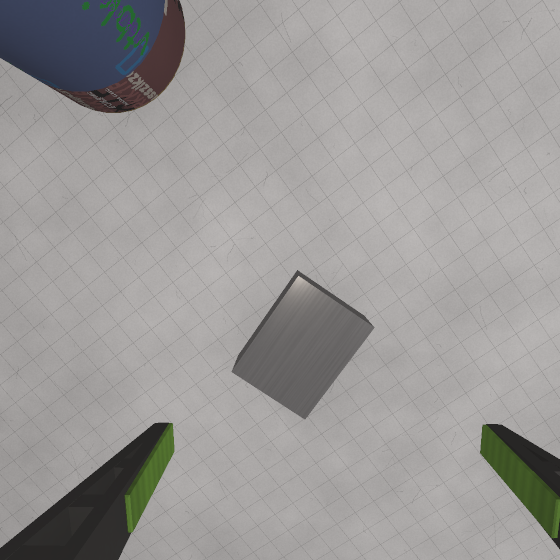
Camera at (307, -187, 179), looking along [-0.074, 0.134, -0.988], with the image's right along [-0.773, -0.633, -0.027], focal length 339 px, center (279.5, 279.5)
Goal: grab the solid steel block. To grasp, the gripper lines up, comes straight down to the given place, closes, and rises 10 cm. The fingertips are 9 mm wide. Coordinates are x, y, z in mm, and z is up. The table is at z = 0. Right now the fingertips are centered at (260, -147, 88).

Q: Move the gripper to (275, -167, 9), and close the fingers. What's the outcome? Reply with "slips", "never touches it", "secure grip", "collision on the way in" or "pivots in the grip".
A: slips

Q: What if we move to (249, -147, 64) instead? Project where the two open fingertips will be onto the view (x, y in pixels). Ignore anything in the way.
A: (220, 415) and (466, 416)

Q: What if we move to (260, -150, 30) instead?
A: (220, 355) and (414, 354)

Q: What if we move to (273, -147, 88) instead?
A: (139, 410) and (447, 411)

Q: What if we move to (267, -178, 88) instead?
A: (220, 344) and (544, 343)

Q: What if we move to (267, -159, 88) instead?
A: (182, 393) and (496, 393)

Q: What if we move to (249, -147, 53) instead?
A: (226, 400) and (452, 401)

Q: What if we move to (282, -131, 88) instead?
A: (83, 430) and (385, 431)
